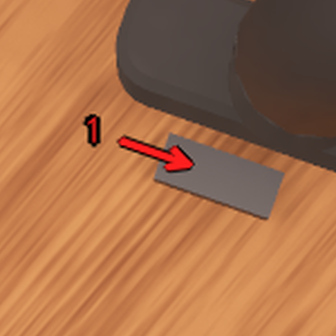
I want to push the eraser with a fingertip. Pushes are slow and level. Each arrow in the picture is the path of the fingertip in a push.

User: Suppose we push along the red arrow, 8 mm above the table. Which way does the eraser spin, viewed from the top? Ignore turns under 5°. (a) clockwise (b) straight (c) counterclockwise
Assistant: b

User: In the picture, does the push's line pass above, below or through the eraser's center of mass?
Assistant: Through it

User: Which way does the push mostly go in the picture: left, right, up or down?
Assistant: right

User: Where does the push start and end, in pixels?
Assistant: From (122, 141) to (188, 164)
